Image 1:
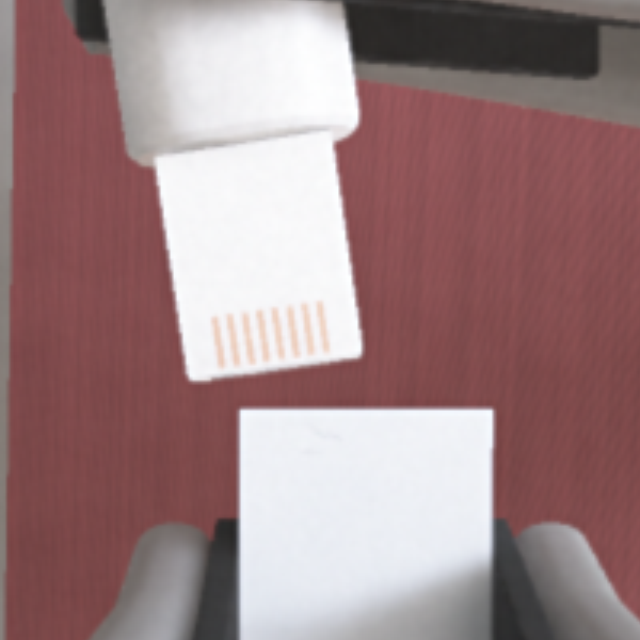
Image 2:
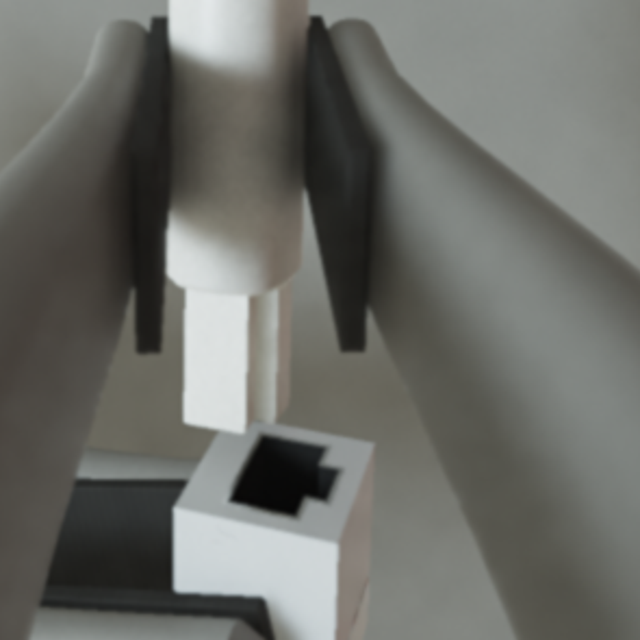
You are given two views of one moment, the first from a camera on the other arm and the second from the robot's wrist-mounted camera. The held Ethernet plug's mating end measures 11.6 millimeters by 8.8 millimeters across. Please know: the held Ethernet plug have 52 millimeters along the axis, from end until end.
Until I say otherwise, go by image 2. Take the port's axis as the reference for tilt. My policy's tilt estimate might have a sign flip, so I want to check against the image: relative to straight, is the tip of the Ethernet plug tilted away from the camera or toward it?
The tip is tilted toward the camera.
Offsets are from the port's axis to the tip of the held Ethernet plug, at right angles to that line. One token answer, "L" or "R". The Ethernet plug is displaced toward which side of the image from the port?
L
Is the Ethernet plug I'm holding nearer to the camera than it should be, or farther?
It's farther than it should be.
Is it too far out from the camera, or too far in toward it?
Too far out from the camera, 8 mm.
